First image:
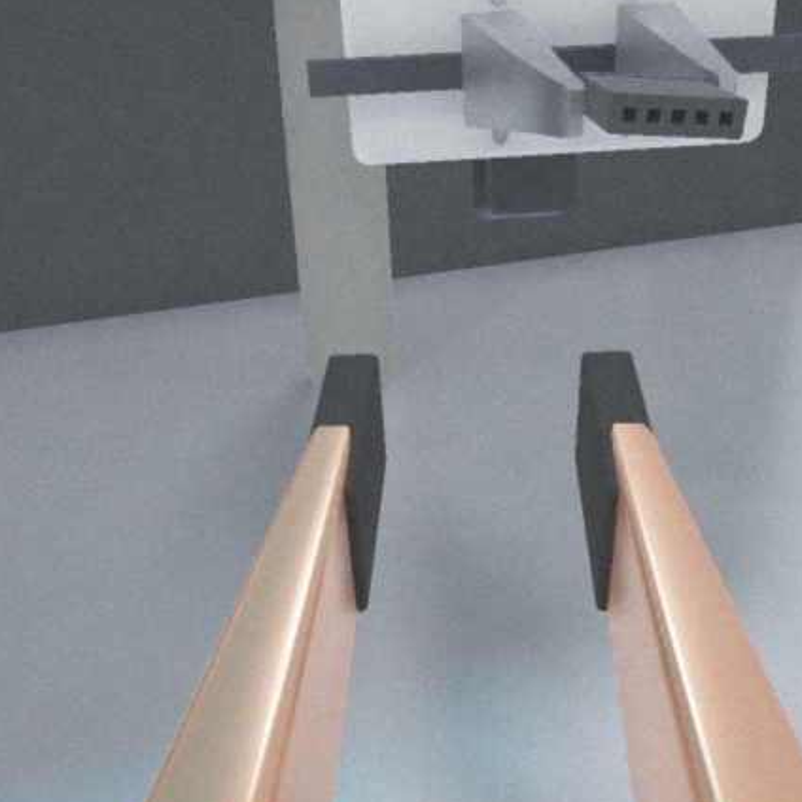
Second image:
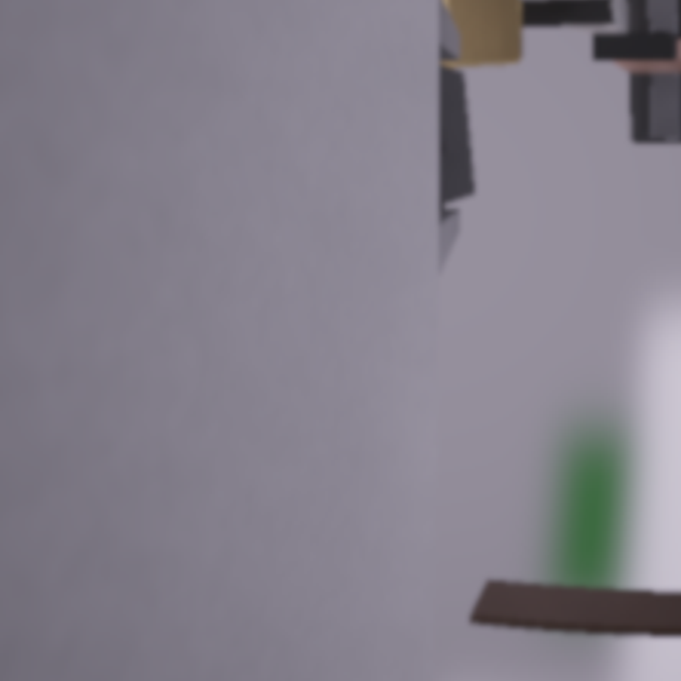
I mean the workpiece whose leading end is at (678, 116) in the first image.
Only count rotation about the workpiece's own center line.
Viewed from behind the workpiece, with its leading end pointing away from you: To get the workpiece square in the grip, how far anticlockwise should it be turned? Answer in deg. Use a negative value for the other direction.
-5.6

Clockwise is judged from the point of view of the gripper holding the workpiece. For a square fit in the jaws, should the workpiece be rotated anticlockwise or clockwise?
clockwise

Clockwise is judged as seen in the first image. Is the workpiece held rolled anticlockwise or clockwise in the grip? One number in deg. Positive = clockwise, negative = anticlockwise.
5.6
